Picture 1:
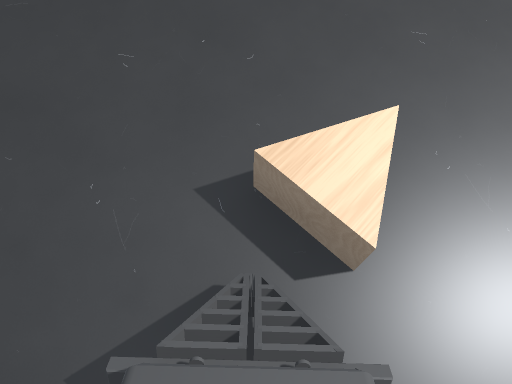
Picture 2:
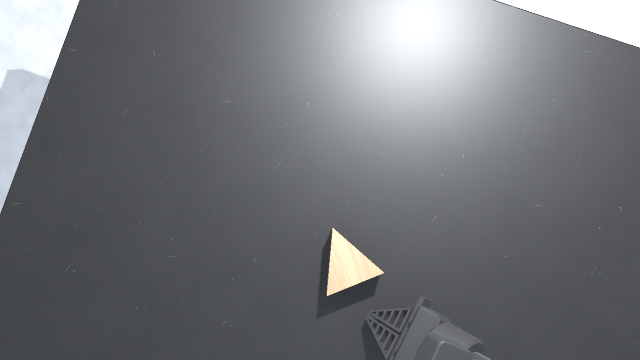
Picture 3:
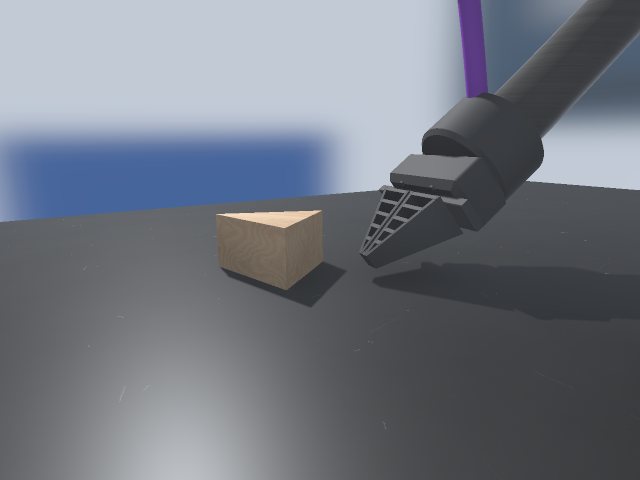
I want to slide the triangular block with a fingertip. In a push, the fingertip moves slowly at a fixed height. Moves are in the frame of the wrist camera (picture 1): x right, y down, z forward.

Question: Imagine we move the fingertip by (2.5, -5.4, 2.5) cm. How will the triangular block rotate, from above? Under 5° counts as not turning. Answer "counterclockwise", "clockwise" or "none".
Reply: clockwise
